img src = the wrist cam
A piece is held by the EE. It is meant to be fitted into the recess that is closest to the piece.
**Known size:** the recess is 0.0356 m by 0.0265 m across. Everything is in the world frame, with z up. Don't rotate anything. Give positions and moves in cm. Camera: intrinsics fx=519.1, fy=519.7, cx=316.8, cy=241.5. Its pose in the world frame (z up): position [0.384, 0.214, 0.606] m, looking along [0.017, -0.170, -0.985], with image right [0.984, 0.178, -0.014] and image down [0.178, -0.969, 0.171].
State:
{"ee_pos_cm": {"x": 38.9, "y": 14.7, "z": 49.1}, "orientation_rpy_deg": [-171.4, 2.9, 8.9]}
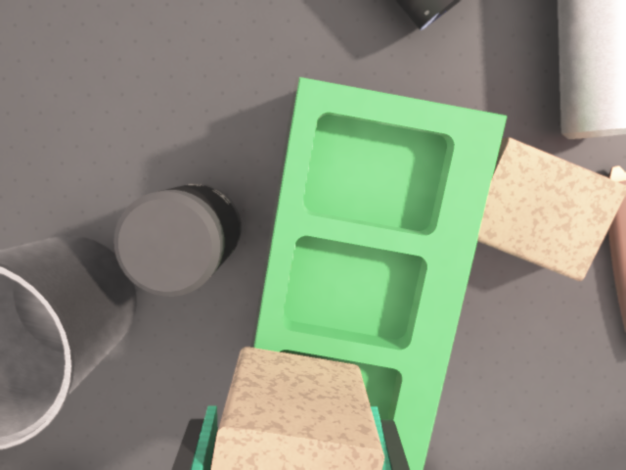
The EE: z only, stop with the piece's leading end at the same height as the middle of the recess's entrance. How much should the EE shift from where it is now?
{"x": 0.0, "y": 0.0, "z": -0.1}

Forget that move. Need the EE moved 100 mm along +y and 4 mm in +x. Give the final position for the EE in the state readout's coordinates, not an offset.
{"x": 39.3, "y": 24.7, "z": 49.1}
